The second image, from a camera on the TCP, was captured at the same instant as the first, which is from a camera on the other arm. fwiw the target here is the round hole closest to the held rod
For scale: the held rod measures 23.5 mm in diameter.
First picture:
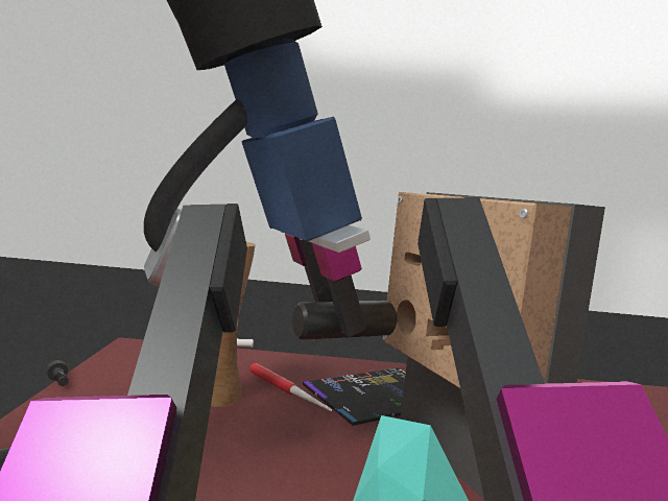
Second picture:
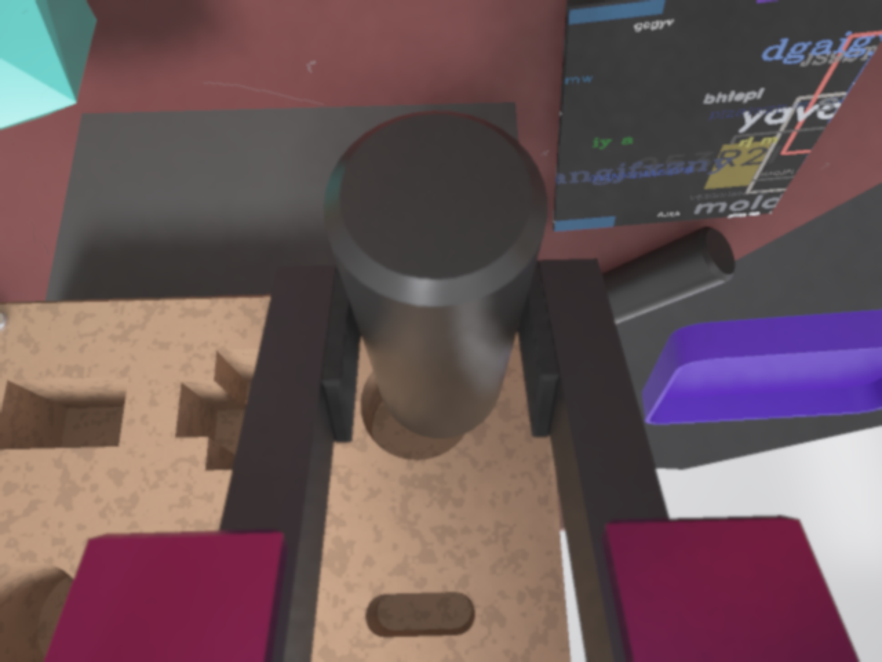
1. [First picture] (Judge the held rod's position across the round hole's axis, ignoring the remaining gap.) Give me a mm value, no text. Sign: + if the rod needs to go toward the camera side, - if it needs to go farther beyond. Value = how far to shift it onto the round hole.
5
